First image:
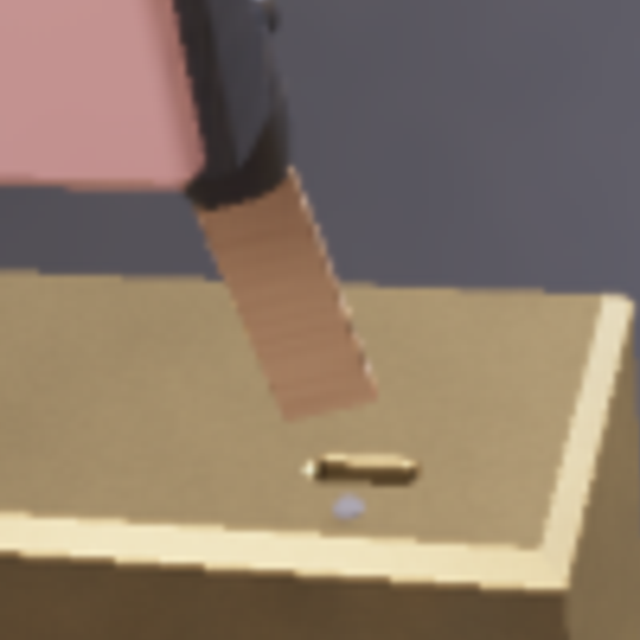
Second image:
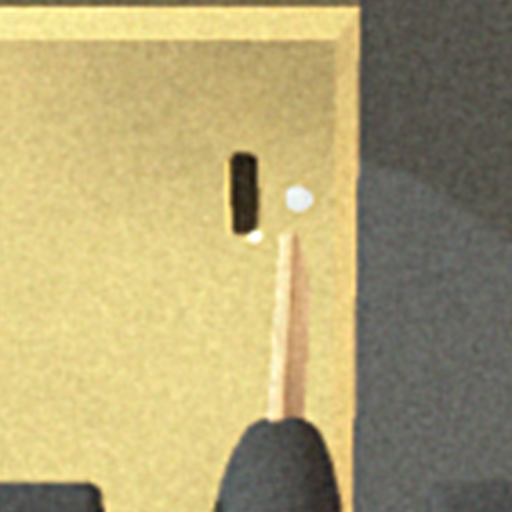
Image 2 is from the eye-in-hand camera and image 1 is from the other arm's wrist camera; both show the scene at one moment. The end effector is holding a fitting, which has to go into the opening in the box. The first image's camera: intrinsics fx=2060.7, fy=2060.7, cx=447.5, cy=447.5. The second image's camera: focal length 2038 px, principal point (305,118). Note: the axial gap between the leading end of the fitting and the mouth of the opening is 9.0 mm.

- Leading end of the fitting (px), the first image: (331,407)
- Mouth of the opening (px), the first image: (363,470)
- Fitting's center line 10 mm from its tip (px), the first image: (280,280)
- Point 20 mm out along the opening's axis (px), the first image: (324,232)
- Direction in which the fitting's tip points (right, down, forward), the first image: [0.29, 0.79, 0.54]
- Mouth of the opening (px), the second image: (244,197)
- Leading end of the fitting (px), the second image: (296,262)
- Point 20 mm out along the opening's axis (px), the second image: (236,352)
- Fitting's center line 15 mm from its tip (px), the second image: (286,421)
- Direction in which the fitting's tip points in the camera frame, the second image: [0.04, -0.67, 0.74]
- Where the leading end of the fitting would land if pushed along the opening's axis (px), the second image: (296,197)
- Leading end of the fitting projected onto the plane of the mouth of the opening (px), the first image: (349,508)
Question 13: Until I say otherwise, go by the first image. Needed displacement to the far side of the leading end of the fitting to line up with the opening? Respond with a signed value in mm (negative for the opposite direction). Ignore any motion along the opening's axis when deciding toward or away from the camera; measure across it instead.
3.8
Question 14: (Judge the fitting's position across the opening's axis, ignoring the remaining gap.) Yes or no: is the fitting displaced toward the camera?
Yes
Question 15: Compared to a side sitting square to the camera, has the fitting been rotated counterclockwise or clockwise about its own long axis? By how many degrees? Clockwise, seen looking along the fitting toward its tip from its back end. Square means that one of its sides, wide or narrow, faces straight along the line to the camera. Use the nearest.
Clockwise, 18 degrees
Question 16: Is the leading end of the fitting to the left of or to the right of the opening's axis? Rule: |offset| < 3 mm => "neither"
neither
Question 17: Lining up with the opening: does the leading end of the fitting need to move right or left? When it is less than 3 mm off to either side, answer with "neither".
neither
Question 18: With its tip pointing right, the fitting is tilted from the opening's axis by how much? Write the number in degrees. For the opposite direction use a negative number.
11
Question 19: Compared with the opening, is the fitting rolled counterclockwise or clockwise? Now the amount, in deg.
Counterclockwise, 9 degrees
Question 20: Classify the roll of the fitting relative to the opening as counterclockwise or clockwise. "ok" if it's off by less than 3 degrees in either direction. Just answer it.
Counterclockwise
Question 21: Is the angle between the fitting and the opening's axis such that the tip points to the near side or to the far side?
Near side
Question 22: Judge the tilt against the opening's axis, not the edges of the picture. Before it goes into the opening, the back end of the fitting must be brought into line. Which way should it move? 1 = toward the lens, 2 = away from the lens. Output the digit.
1
